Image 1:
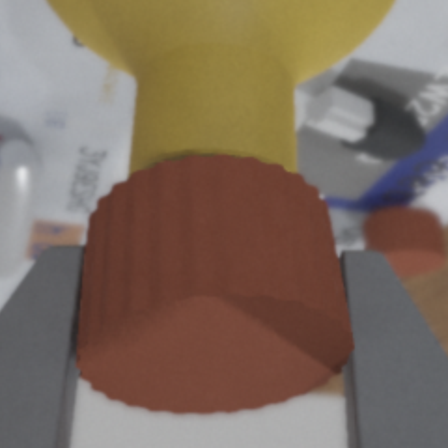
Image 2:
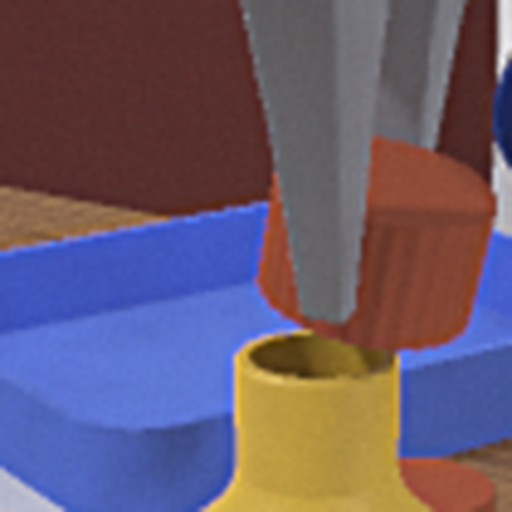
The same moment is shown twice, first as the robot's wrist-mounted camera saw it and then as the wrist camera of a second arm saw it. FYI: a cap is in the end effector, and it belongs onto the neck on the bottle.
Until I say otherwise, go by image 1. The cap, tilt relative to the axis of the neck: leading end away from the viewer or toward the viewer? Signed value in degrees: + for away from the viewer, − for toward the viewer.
12.2

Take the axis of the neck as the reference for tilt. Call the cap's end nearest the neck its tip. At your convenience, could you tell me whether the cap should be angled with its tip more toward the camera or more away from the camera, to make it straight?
Toward

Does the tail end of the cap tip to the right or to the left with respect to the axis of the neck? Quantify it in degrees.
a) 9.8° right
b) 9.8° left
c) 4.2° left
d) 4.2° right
d

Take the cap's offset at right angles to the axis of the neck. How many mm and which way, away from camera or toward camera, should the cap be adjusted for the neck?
6.8 mm away from the camera.

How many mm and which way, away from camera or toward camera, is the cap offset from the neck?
6.8 mm toward the camera.
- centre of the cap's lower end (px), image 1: (210, 231)
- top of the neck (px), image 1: (212, 191)
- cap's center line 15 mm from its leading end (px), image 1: (216, 345)
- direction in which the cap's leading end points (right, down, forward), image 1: [-0.07, -0.75, 0.66]
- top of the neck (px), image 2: (316, 355)
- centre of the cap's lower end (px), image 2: (363, 298)
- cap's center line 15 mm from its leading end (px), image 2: (385, 194)
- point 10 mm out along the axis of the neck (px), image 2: (316, 285)
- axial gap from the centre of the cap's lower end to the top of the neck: 8.7 mm
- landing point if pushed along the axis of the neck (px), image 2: (363, 359)
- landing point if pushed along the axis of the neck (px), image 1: (212, 169)

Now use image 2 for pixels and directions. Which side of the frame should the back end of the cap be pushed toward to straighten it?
Left
